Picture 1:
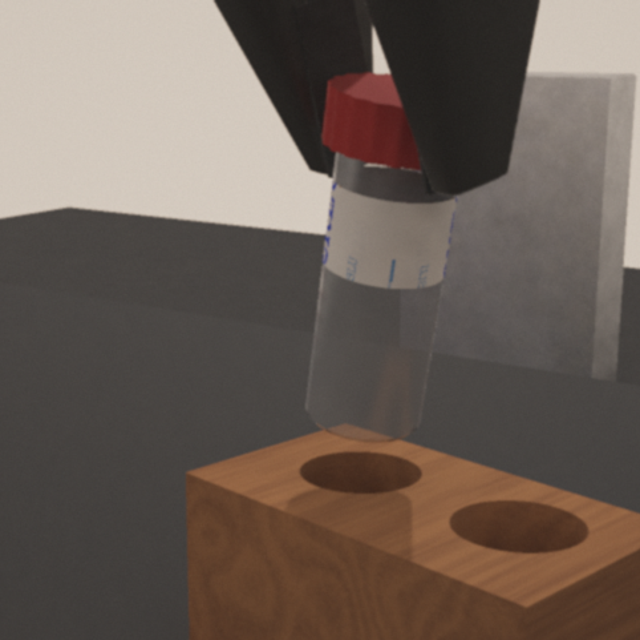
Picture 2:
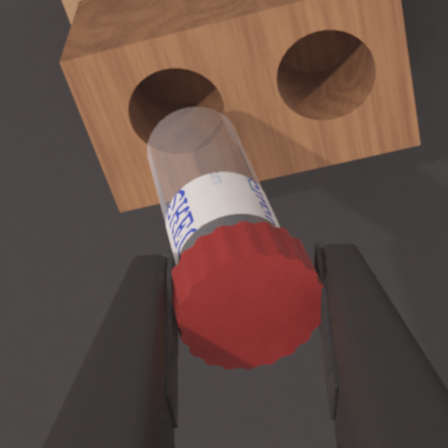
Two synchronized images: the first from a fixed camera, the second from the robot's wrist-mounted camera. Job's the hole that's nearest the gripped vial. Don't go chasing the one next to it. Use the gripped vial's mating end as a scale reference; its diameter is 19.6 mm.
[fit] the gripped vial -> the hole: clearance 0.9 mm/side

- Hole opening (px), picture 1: [360, 471]
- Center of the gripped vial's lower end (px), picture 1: [362, 417]
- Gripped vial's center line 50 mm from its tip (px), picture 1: [403, 128]
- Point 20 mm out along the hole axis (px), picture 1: [362, 361]
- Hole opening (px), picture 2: [176, 112]
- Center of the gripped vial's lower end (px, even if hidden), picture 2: [192, 146]
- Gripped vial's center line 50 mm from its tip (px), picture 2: [244, 292]
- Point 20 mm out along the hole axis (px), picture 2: [173, 159]
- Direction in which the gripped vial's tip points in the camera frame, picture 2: [-0.20, -0.58, 0.79]
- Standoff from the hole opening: 11.2 mm
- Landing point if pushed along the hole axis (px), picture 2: [192, 120]
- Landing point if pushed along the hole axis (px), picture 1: [361, 479]
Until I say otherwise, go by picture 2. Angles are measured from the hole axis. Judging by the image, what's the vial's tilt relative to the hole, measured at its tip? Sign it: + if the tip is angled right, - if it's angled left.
-11°
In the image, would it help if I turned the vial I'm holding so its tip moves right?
Yes
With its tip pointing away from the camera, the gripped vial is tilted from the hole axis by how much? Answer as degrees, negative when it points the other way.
1
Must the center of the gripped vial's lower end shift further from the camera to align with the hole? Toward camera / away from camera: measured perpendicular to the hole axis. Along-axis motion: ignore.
No
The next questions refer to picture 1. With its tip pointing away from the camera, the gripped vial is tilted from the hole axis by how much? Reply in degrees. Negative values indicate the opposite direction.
9
